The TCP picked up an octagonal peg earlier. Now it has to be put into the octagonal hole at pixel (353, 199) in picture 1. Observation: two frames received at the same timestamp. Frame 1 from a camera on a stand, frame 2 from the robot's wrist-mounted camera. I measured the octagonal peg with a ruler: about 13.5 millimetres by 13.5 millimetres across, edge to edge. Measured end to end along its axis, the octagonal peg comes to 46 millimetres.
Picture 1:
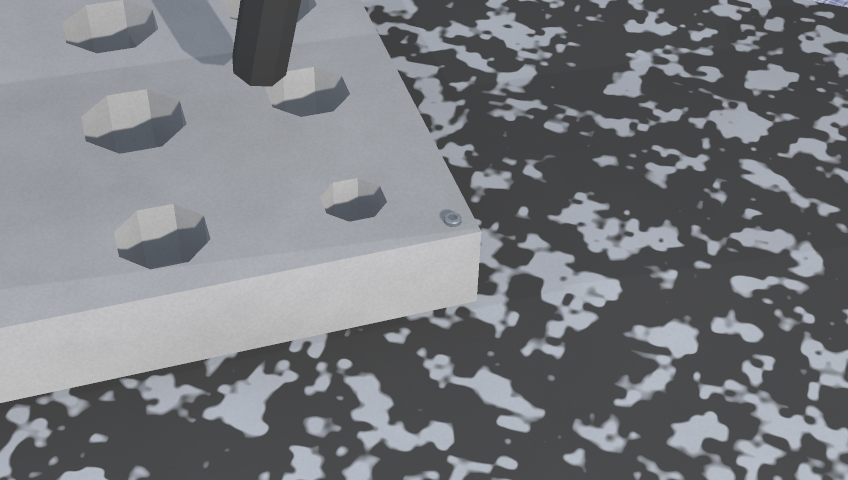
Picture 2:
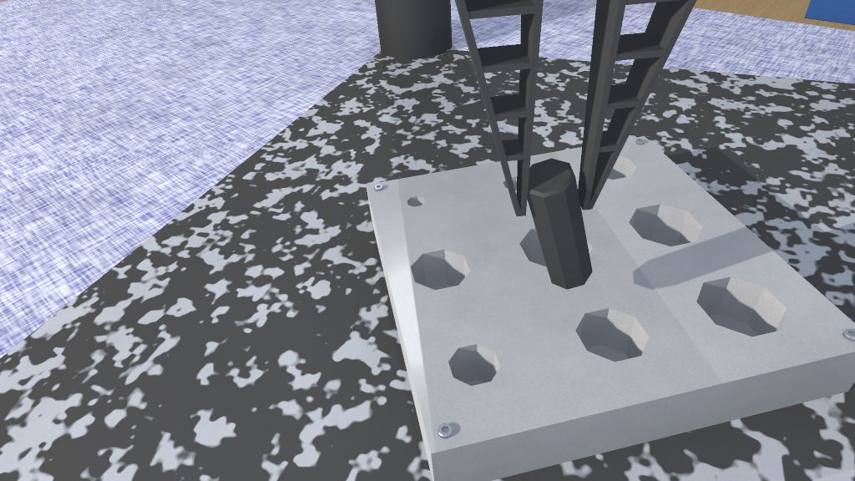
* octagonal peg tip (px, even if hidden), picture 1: [258, 67]
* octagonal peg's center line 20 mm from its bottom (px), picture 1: [268, 14]
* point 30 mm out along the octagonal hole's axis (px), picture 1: [351, 101]
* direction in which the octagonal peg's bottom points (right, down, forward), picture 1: [-0.22, 0.53, 0.82]
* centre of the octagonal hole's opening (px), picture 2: [474, 364]
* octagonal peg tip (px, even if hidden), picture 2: [570, 272]
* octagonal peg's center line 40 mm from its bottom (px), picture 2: [550, 190]
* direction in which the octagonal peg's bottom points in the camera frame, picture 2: [0.32, 0.61, 0.72]
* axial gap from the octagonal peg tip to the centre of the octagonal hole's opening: 17.4 mm
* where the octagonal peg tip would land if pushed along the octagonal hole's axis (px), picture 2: [565, 308]
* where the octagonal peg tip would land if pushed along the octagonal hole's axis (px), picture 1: [263, 121]

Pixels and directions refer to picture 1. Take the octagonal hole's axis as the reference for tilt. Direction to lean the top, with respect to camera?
Away from the camera.

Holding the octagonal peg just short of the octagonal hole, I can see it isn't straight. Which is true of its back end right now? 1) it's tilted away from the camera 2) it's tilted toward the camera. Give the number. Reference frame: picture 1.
2

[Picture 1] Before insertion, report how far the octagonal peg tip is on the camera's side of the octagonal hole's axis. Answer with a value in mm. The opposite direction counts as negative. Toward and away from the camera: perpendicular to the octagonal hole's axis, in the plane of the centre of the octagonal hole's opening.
-33.5

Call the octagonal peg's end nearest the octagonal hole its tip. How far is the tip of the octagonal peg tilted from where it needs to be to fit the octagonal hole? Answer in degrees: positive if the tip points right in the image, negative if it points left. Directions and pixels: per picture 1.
-10°

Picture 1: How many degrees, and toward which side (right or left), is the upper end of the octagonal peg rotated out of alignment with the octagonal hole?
10° to the right

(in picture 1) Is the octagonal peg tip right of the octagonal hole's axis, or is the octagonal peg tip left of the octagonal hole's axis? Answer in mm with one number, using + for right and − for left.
-22.0

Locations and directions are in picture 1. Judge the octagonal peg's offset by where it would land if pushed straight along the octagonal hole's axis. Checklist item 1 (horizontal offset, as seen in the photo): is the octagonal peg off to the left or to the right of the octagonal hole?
Left

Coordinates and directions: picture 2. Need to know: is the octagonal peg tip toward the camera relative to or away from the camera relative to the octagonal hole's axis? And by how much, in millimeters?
away, 27.9 mm
